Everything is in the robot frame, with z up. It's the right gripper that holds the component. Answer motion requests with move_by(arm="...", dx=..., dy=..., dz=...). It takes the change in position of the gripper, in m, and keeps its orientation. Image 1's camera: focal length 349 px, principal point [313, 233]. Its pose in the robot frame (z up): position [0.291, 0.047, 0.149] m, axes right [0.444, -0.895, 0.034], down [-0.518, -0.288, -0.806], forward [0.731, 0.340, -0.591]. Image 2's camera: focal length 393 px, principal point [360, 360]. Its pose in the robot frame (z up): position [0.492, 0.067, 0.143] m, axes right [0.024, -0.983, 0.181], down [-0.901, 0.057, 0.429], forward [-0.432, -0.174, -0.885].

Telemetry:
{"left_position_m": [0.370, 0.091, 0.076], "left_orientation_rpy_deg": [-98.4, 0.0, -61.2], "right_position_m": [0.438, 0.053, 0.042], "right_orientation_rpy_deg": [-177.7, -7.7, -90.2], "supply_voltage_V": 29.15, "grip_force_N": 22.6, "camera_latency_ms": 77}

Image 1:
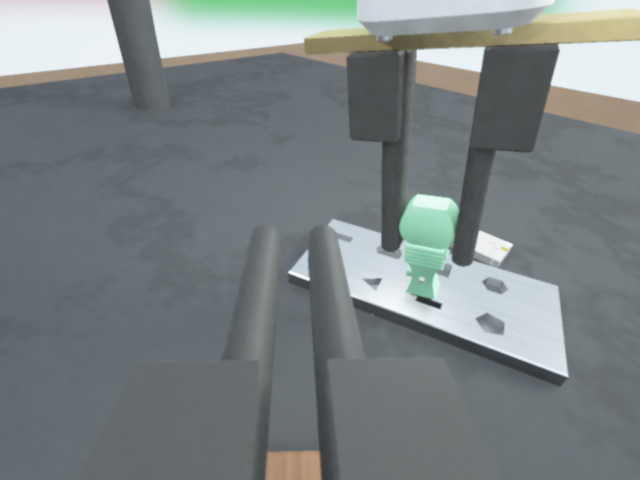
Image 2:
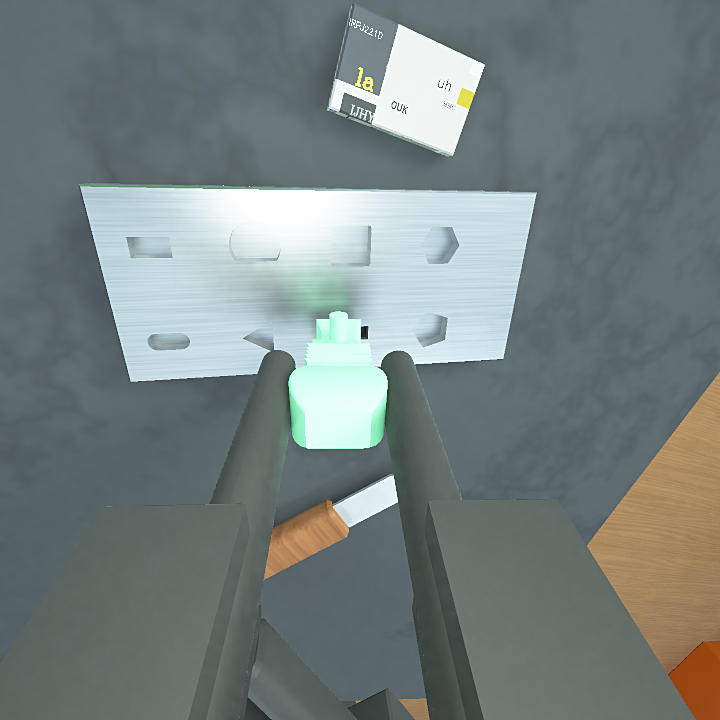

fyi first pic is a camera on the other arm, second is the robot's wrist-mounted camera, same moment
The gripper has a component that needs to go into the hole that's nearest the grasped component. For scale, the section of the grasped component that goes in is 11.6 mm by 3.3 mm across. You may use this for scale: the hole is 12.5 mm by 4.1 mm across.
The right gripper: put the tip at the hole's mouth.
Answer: move_by(arm="right", dx=-0.002, dy=-0.004, dz=-0.001)
